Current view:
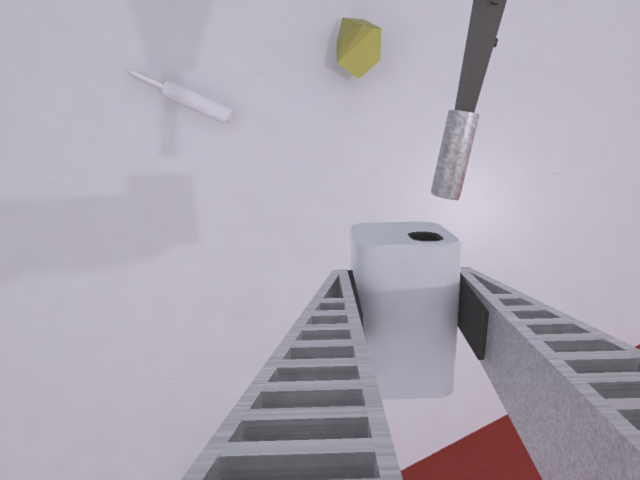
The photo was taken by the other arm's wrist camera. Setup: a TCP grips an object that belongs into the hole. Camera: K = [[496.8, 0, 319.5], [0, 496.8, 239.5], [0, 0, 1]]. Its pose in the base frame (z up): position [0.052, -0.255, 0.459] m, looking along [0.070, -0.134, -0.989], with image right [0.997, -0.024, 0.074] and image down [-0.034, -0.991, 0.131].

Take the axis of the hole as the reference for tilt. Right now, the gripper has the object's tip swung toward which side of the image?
Left

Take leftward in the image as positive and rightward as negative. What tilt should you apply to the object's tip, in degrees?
-10°

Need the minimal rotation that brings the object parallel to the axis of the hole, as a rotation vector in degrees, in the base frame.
[-2, -1, 10]

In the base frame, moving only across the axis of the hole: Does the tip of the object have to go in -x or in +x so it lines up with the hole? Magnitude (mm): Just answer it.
-x, 5.3 mm

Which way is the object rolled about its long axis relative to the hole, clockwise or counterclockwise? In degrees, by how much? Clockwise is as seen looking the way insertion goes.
clockwise, 4°

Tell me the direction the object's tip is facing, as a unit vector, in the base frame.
[-0.18, -0.98, -0.13]
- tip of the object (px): (444, 196)
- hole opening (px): (425, 236)
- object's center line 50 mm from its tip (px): (485, 17)
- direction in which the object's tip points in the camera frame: [-0.16, 0.96, 0.24]
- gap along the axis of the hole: 12.2 mm
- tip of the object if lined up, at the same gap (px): (426, 196)
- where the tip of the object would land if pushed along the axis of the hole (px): (442, 236)
